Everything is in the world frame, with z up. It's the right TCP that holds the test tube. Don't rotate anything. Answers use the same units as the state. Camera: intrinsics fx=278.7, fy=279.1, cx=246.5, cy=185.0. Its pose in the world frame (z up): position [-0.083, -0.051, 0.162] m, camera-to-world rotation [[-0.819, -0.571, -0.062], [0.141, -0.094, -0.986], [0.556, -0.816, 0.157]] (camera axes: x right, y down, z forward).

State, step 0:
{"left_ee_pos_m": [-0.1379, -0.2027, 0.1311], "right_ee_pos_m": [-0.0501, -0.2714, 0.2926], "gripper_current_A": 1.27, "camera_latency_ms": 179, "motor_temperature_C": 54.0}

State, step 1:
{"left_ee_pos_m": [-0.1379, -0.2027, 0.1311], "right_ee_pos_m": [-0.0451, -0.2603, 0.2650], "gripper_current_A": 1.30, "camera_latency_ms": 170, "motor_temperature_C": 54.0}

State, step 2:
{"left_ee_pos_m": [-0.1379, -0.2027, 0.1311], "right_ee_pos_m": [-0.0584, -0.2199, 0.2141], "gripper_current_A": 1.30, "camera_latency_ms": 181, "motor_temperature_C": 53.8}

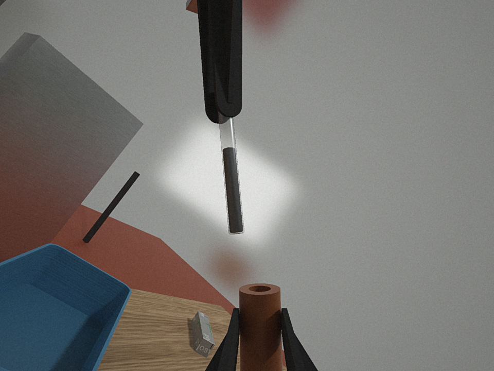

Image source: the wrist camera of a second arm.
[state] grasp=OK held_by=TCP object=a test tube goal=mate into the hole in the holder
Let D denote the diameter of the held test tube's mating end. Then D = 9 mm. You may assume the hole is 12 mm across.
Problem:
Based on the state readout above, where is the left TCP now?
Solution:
[-0.1379, -0.2027, 0.1311]
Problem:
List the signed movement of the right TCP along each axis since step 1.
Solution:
[-0.0133, 0.0404, -0.0509]
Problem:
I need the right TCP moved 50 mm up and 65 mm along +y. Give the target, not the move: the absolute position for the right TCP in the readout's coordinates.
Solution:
[-0.0584, -0.1549, 0.2641]
